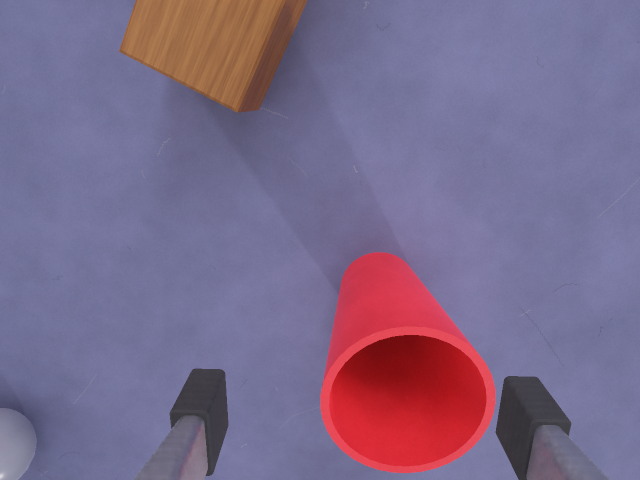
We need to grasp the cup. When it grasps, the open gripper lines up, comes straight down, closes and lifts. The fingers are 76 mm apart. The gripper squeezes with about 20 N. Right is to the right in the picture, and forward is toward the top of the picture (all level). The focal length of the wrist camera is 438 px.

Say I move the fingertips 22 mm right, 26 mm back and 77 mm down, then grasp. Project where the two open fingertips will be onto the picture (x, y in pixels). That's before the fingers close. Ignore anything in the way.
[314, 340] and [479, 344]

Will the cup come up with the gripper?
Yes

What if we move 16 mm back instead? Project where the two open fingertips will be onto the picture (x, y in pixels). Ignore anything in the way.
[230, 445] and [492, 452]

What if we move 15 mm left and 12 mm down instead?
[188, 372] and [435, 378]
